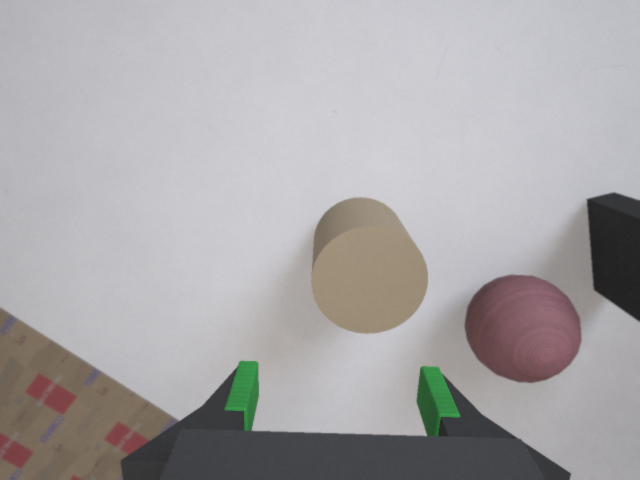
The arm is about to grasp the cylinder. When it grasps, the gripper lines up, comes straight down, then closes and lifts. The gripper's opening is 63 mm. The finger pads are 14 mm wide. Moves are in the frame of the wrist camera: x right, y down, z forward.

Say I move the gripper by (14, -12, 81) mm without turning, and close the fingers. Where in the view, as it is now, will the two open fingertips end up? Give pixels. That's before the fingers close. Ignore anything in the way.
(302, 314) and (410, 317)

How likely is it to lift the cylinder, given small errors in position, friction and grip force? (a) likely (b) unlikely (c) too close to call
b
